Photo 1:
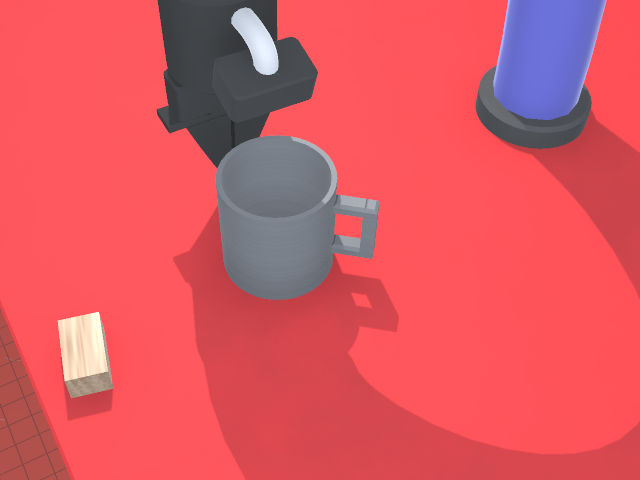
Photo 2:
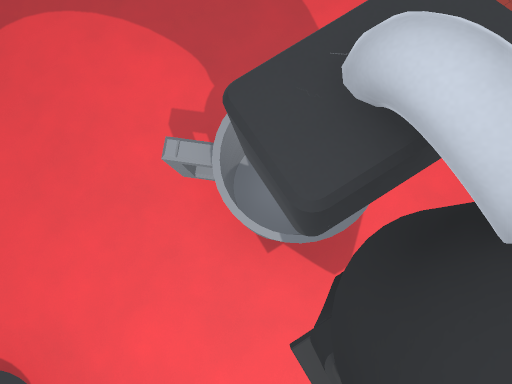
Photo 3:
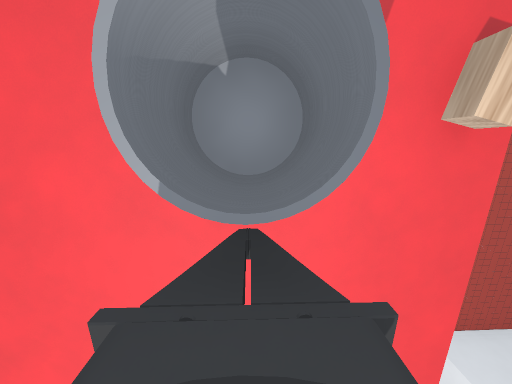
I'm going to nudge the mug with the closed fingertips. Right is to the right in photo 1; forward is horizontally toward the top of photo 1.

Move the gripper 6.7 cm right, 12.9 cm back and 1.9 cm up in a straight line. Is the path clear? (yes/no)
no
